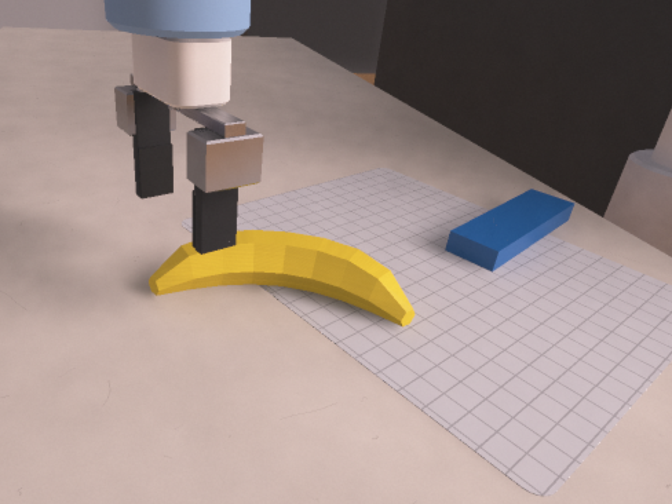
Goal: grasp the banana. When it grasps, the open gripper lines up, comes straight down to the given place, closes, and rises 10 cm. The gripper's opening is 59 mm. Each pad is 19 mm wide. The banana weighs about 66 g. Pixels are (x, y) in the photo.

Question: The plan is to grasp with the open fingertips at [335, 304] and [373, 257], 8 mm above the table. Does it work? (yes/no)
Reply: yes
